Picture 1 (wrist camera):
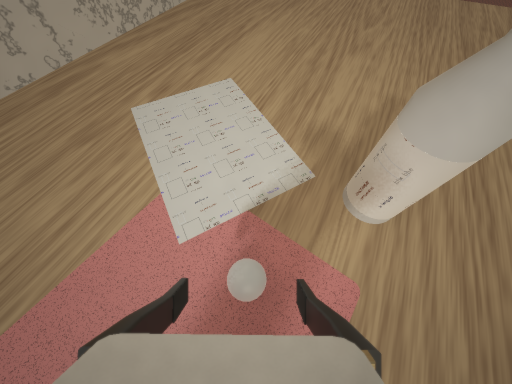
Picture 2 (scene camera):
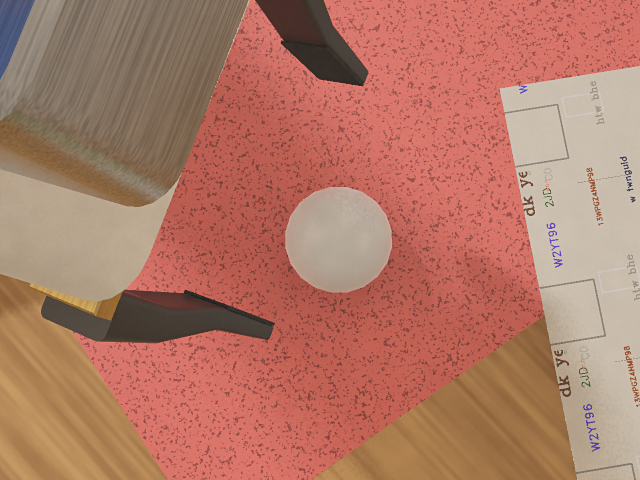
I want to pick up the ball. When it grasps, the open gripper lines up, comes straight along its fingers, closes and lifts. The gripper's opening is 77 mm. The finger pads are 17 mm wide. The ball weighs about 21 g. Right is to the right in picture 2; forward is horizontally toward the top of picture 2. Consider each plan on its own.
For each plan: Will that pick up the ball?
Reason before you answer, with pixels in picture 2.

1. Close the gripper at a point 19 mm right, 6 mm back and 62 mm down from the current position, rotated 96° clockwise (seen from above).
Open fingertips: [260, 195] and [442, 285]
Their height above the table: 23 mm
Way in: clear.
The fingers overlap it by 17 mm from their tips.
Width at the pads: 39 mm
Once gripped, the pads press on it about 15° from head-on.
Weight: about 21 g
Center of mass: [338, 239]
The pads can hold that.
Answer: Yes.

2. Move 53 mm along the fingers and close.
Open fingertips: [333, 345] and [405, 146]
Their height above the table: 39 mm
Way in: clear.
The fingers overlap it by 7 mm from their tips.
They meet a corner or a slope.
That's too steep for friction to hold.
Answer: No.

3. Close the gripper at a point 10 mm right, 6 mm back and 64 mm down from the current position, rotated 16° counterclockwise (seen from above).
Open fingertips: [321, 342] and [335, 142]
Their height above the table: 21 mm
Way in: clear.
The fingers overlap it by 18 mm from their tips.
Width at the pads: 39 mm
Once gripped, the pads press on it about 10° from head-on.
Weight: about 21 g
Center of mass: [338, 239]
The pads can hold that.
Answer: Yes.

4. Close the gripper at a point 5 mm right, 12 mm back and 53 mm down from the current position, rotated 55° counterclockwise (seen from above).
Open fingertips: [255, 172] and [375, 342]
Their height above the table: 32 mm
Way in: clear.
The fingers overlap it by 5 mm from their tips.
They meet a corner or a slope.
That's too steep for friction to hold.
Answer: No.

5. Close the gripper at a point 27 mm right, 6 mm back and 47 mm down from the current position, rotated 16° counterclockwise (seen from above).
Open fingertips: [368, 344] and [381, 134]
Their height above the table: 37 mm
Way in: clear.
The fingers overlap it by 9 mm from their tips.
They meet a corner or a slope.
That's too steep for friction to hold.
Answer: No.

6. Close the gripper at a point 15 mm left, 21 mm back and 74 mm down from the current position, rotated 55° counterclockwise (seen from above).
Open fingertips: [209, 204] and [320, 364]
Their height above the table: 11 mm
Way in: clear.
Between the pads: nothing. They close 7 mm to the side of it.
Answer: No.
